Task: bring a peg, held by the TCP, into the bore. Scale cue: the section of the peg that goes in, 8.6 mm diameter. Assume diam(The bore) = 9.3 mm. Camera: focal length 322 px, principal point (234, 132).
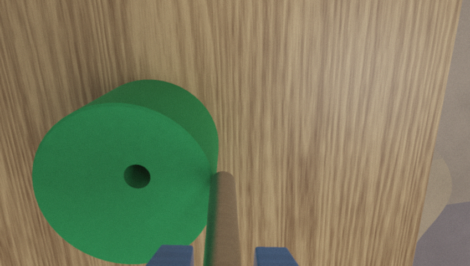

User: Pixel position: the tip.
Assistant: (222, 182)
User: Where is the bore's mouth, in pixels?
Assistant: (137, 176)
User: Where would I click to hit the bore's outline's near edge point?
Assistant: (140, 165)
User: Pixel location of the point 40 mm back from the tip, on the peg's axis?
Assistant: (222, 262)
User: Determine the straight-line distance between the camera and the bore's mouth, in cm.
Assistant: 11.8 cm
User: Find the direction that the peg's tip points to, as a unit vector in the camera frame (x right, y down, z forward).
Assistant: [-0.03, -0.31, 0.95]
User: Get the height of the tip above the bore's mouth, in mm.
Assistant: 2.0 mm
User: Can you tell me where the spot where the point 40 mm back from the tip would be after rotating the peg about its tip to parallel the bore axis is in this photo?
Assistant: (219, 263)
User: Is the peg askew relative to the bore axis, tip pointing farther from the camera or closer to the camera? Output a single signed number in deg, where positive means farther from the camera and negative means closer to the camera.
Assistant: 1
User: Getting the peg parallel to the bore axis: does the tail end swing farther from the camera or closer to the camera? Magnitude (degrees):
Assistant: Farther, 1°
